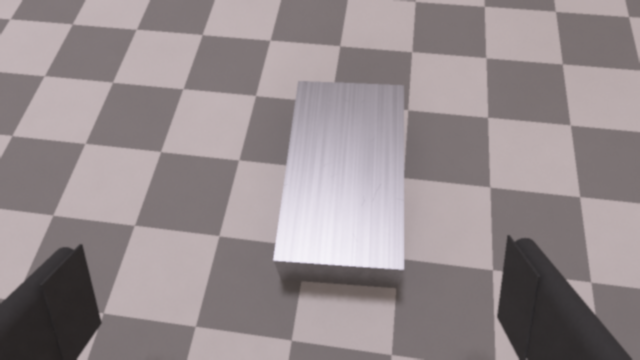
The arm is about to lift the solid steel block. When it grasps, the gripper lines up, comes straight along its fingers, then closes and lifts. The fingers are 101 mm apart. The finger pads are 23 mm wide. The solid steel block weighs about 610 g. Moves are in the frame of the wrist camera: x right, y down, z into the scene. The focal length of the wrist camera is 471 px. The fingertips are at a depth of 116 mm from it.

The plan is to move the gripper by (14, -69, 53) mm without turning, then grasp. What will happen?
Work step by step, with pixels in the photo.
Open fingertips: (202, 62) and (484, 54)
Their height above the table: 47 mm
Way in: clear.
Between the pads: nothing. They close 20 mm to the side of it.
Answer: The fingers miss it, and close on air.

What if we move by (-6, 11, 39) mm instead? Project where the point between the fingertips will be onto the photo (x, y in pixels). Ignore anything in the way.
(283, 289)

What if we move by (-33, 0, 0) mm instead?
(162, 281)

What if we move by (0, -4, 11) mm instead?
(297, 257)
